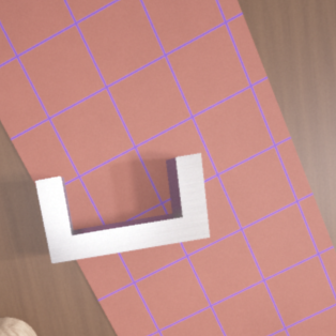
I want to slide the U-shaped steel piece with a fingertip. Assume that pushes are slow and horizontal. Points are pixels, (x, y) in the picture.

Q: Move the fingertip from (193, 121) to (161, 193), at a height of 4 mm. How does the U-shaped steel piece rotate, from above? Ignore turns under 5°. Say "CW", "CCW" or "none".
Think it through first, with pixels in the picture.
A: In the picture, it goes mostly down.
The center of mass is at (124, 219).
The push's line passes right of the center of mass.
Pushing down, right of the center of mass, turns it clockwise.
Answer: CW
